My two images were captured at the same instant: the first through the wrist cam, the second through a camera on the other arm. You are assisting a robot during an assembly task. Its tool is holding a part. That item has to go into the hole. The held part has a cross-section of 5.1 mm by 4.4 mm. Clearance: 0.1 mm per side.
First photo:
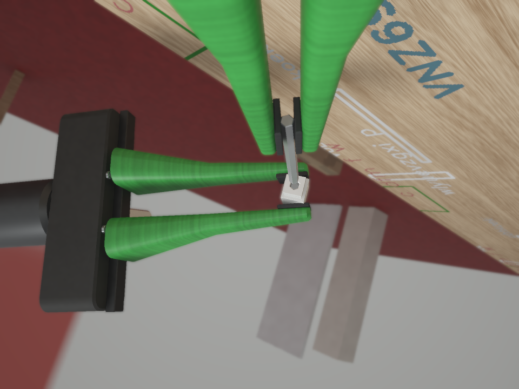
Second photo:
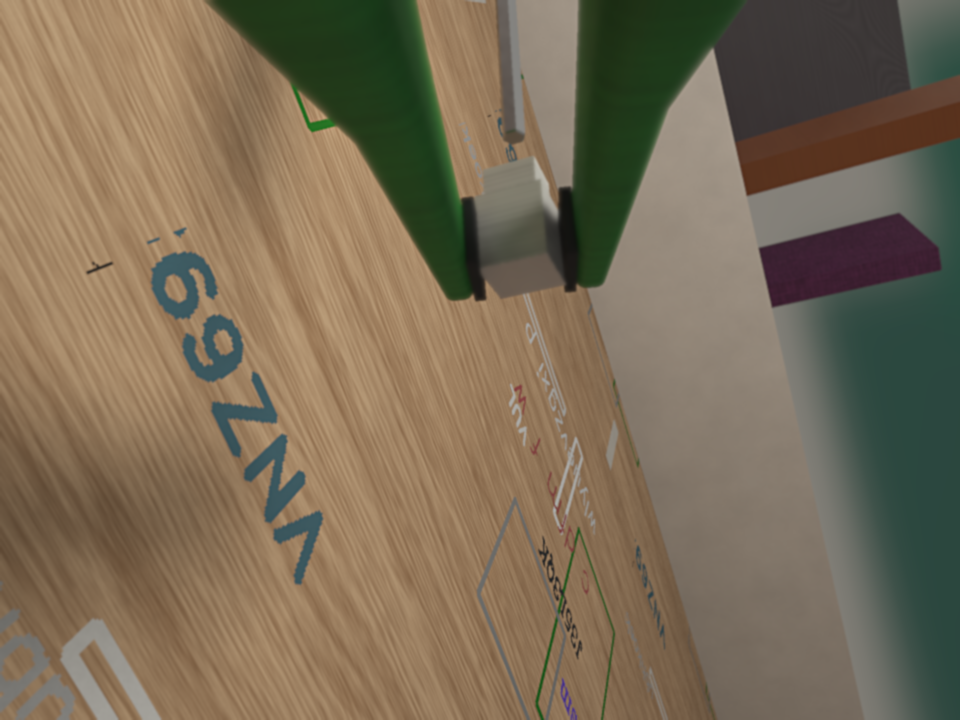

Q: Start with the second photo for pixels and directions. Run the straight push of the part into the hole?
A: Yes. It's lined up and straight, so guide it straight in.
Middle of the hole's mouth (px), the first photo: (294, 184)
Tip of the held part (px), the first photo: (294, 179)
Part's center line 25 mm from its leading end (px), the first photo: (292, 165)
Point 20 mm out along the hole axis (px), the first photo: (293, 174)
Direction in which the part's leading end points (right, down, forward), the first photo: [0.10, 0.24, 0.96]
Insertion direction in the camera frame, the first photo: [0.10, 0.24, 0.96]
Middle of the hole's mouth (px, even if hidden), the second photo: (516, 177)
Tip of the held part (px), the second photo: (514, 137)
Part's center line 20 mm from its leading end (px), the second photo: (509, 67)
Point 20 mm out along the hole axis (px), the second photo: (511, 102)
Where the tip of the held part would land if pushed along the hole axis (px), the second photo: (516, 177)
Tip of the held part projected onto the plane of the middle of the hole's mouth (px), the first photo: (294, 184)
